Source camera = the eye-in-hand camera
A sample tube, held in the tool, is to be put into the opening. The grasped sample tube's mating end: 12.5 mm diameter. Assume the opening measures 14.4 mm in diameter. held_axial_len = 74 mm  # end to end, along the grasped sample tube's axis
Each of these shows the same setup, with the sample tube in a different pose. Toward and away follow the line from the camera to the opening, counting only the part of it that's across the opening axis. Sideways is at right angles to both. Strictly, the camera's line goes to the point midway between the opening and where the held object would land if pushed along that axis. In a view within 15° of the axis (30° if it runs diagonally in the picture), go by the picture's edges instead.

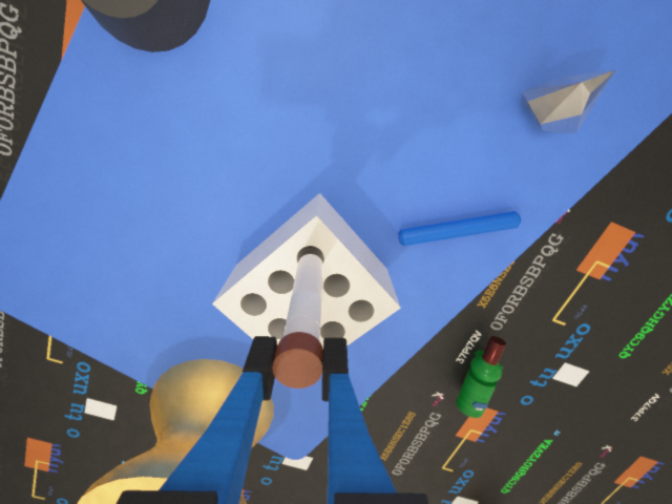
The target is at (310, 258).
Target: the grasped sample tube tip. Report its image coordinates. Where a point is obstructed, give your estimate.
(310, 264)

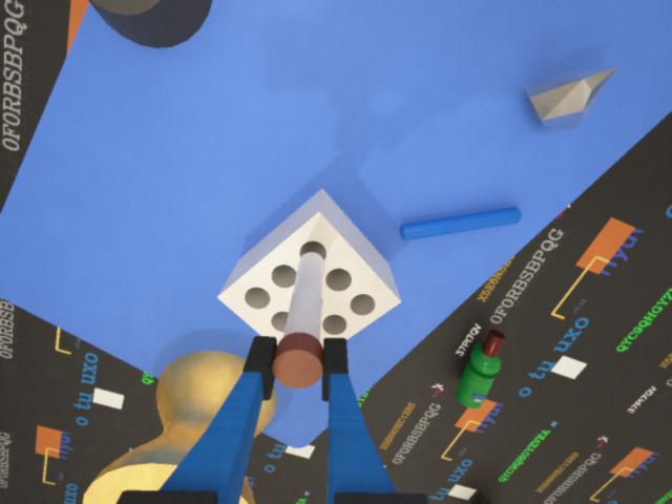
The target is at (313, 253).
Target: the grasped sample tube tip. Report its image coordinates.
(311, 262)

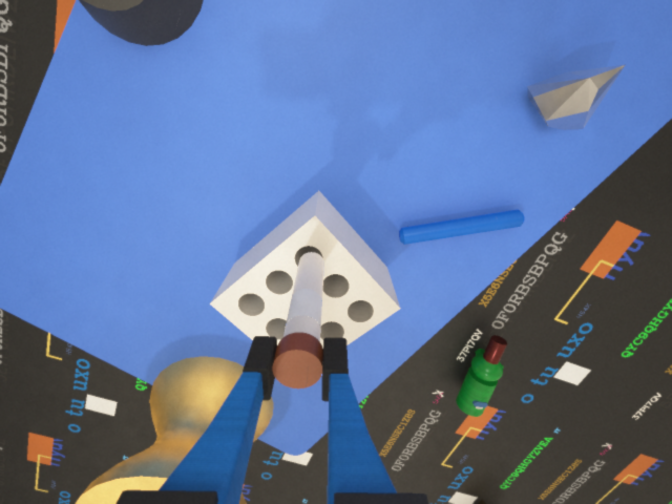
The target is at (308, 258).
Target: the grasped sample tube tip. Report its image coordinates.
(311, 262)

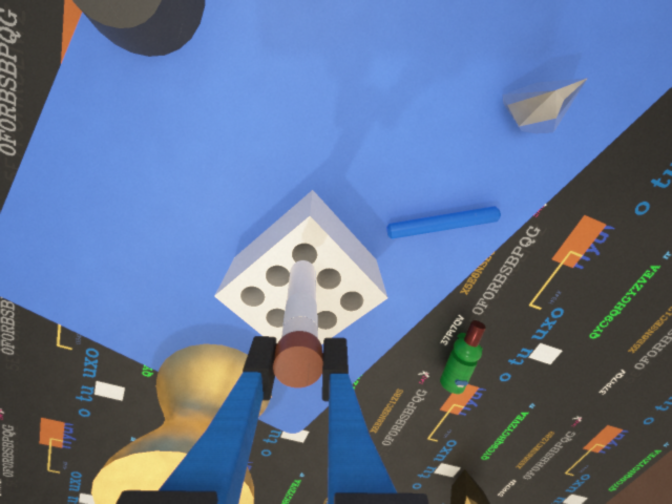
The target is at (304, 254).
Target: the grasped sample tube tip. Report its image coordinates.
(302, 271)

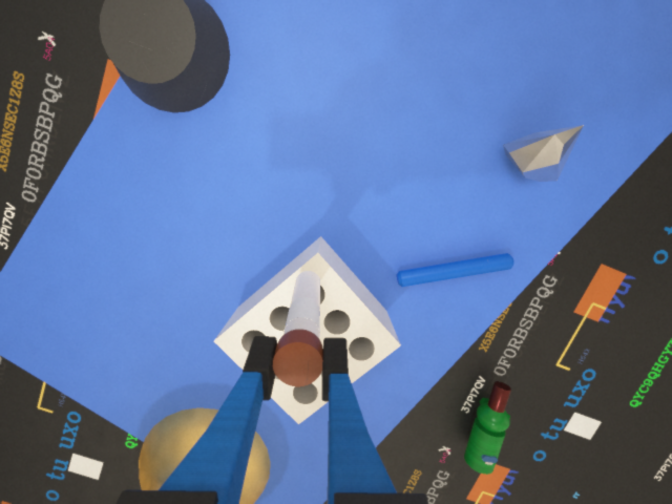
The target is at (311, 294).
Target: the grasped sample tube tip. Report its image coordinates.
(308, 281)

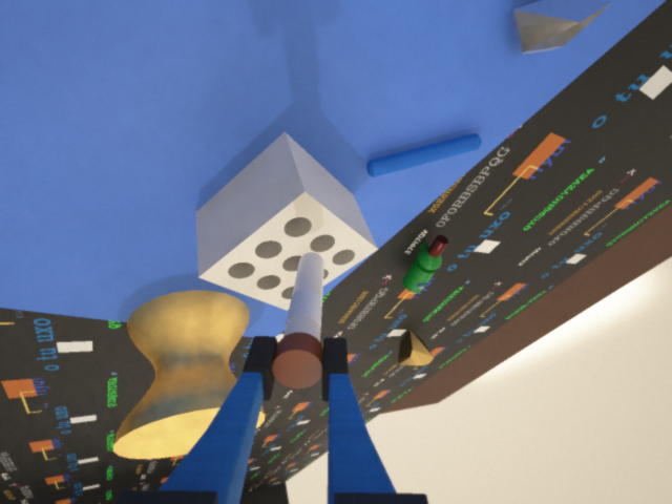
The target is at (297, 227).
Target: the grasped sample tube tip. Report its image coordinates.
(311, 262)

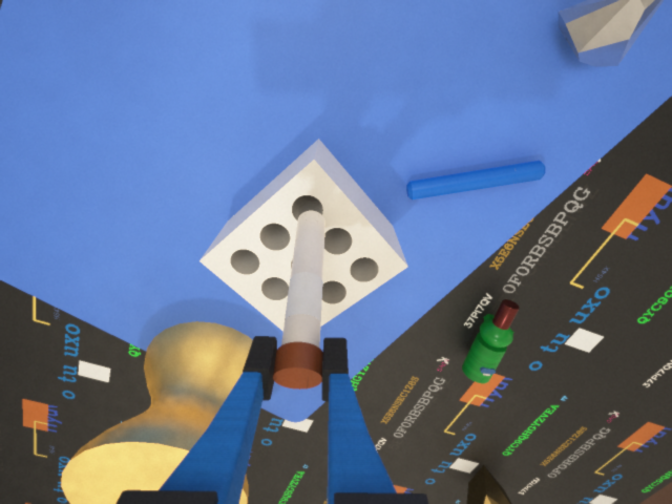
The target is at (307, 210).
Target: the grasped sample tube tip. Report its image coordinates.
(311, 220)

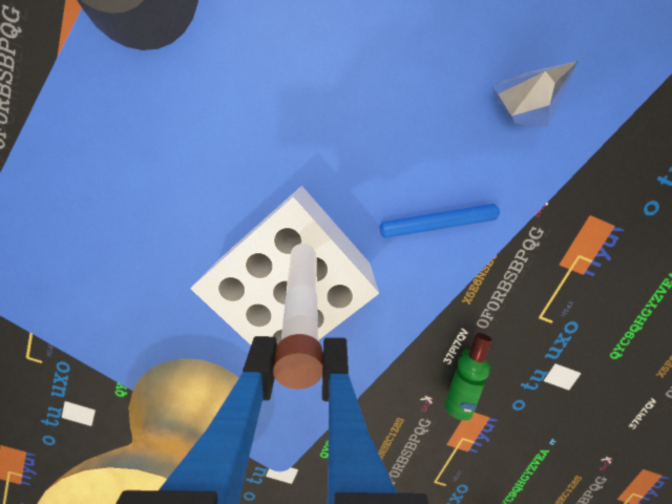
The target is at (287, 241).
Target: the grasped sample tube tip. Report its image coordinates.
(303, 254)
